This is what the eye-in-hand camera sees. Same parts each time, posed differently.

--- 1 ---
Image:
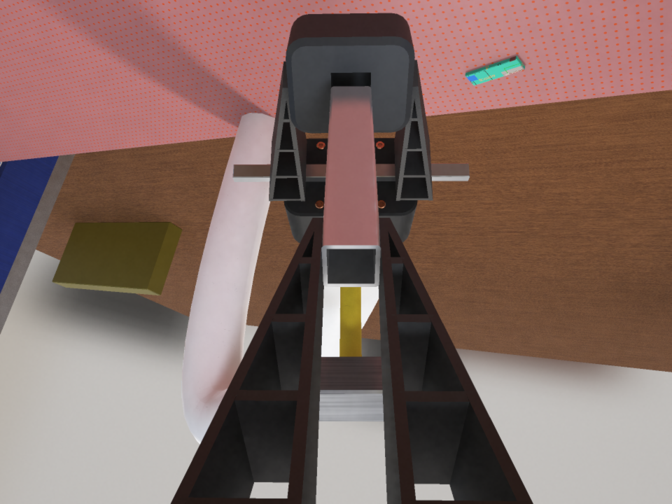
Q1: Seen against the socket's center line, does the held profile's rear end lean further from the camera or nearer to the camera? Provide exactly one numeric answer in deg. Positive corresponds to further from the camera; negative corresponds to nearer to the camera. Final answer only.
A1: 0
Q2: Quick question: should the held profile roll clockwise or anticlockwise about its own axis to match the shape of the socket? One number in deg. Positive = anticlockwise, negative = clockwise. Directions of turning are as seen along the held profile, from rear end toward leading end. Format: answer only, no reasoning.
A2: 0
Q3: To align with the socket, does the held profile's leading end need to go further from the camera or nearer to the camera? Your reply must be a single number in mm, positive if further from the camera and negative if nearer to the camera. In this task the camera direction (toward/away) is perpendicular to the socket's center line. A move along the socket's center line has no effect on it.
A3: 0
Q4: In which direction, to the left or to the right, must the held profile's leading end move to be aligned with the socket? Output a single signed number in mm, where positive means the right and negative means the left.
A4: 0
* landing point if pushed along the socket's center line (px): (350, 91)
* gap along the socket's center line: 11 mm

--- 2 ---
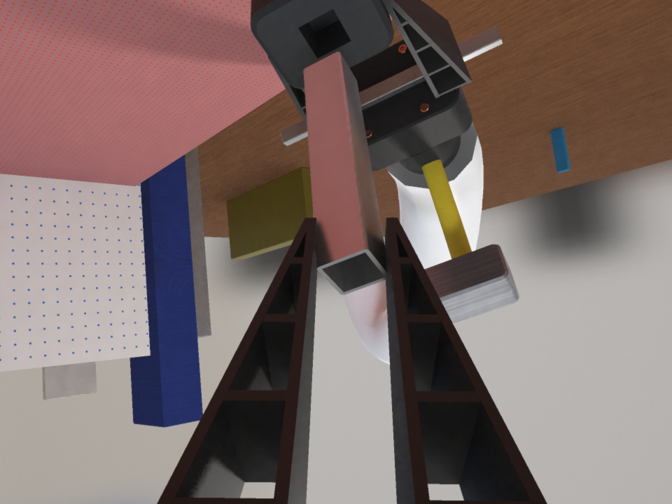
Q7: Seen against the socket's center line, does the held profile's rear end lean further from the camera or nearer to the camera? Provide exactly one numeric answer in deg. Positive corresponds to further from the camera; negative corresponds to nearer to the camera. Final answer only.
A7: 0
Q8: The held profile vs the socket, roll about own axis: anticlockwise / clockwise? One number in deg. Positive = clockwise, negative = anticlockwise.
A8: 0
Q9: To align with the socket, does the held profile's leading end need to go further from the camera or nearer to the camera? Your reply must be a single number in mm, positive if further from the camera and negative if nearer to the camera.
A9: 0
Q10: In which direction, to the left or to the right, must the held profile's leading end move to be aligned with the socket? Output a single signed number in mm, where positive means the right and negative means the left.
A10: 0
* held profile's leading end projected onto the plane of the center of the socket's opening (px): (325, 34)
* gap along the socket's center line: 28 mm
